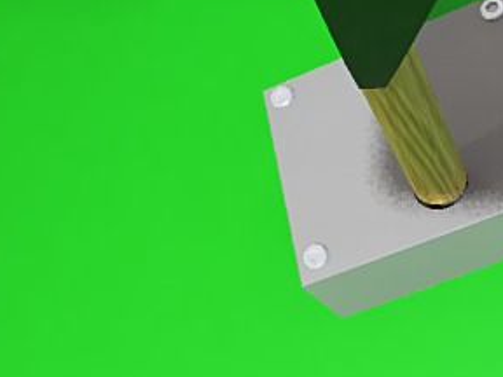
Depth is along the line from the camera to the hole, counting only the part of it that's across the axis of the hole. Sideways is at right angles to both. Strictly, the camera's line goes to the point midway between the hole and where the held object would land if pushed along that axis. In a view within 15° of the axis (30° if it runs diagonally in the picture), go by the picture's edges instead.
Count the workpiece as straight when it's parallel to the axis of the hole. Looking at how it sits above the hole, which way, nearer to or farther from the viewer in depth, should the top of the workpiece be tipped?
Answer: Toward the viewer

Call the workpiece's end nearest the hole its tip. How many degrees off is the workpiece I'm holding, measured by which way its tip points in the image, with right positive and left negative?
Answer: -6°

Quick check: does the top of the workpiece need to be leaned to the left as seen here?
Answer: Yes.
